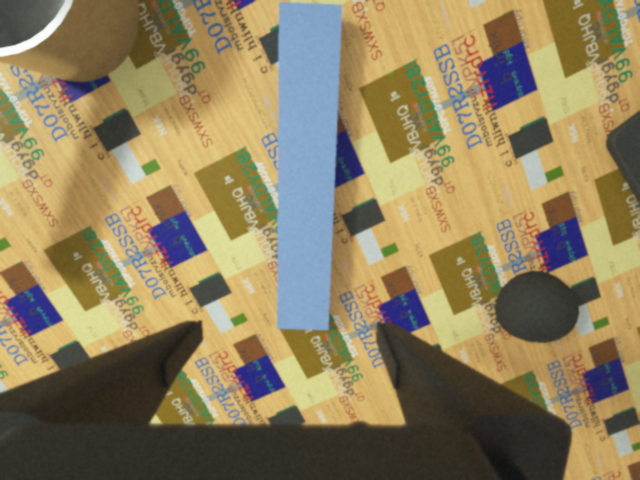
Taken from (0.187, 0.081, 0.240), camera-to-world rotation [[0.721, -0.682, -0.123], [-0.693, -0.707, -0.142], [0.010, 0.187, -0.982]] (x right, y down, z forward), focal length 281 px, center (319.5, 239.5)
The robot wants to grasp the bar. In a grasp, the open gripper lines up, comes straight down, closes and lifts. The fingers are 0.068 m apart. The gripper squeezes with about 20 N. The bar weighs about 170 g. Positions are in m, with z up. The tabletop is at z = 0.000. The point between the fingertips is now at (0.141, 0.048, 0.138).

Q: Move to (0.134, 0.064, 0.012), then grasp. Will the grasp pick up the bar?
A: No.
